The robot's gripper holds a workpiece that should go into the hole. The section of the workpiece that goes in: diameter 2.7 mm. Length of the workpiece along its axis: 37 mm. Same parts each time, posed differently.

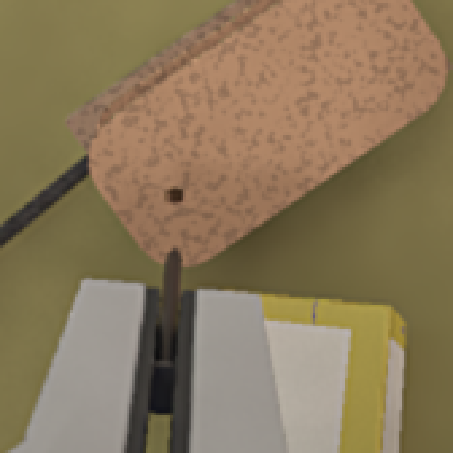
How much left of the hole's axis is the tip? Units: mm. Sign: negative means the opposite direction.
0

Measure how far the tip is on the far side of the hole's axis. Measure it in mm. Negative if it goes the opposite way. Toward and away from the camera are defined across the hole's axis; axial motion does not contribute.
-3

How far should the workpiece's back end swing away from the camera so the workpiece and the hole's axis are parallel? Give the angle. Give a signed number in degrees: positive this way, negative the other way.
0
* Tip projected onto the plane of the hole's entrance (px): [175, 183]

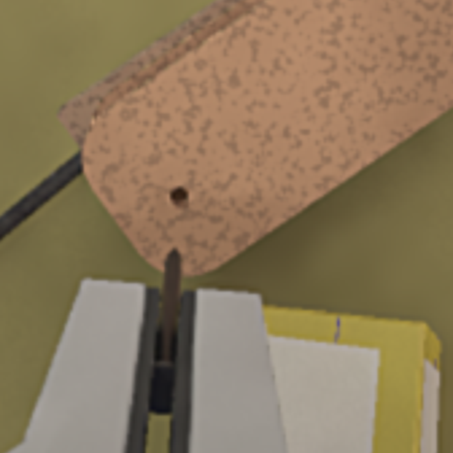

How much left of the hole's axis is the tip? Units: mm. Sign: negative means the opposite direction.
1

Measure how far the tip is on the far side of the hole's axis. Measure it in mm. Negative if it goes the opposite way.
4

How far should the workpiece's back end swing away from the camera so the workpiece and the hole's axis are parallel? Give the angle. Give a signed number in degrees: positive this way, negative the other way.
1
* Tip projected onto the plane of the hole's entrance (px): [174, 218]
